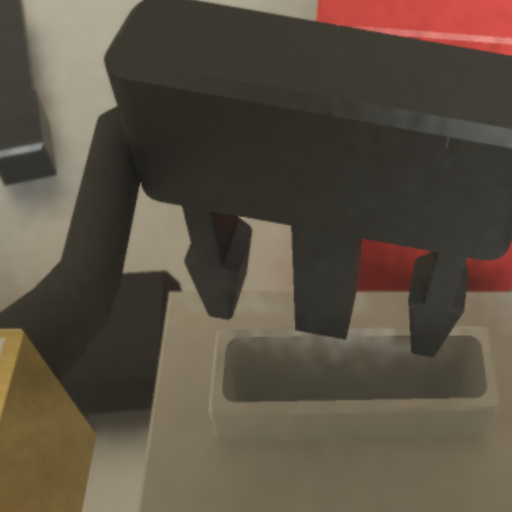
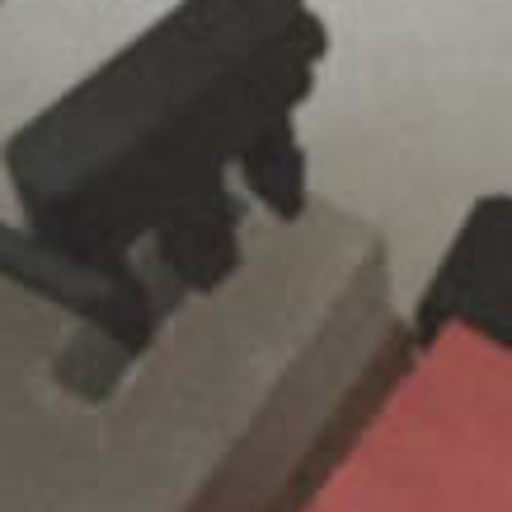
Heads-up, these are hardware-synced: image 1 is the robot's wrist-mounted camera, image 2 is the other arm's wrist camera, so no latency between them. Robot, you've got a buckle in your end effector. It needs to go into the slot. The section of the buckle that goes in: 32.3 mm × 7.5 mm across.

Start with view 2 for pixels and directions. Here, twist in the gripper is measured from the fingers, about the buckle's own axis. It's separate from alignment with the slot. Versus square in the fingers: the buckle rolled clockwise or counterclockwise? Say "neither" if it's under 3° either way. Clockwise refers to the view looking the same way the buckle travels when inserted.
Clockwise
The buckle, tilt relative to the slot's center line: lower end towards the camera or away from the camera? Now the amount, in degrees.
0°
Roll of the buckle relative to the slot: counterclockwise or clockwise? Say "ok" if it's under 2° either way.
Clockwise
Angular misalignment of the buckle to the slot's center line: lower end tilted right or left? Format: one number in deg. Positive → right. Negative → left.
-1
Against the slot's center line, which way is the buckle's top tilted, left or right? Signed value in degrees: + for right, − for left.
+1
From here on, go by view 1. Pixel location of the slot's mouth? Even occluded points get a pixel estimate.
x=357, y=367
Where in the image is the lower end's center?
x=326, y=310
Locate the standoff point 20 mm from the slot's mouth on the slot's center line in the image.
x=368, y=289
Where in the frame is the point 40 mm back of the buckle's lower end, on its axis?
x=335, y=81
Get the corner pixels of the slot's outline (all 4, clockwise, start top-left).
x=226, y=336, x=480, y=335, x=489, y=397, x=220, y=402
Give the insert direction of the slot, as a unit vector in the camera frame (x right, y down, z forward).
[-0.11, 0.60, 0.80]
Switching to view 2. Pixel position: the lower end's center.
x=202, y=265
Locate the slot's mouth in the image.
x=152, y=287
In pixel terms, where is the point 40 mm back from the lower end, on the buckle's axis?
x=159, y=80
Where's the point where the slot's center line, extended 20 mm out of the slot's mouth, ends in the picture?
x=127, y=206
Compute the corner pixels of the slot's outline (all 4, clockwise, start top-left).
x=199, y=175, x=256, y=204, x=101, y=408, x=42, y=375
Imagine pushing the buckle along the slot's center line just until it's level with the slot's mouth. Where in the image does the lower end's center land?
x=207, y=283
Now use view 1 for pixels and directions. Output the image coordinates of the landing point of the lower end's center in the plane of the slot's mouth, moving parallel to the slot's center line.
x=325, y=327
